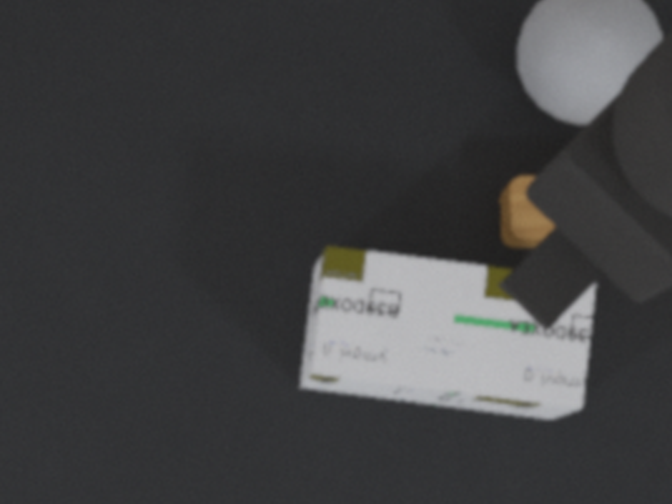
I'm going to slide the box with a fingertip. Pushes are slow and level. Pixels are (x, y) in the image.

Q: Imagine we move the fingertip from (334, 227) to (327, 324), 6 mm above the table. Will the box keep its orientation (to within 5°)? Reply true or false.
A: false

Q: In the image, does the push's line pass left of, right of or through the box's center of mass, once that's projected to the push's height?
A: Left of it

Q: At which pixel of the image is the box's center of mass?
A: (443, 335)

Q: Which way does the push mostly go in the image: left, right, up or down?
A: down
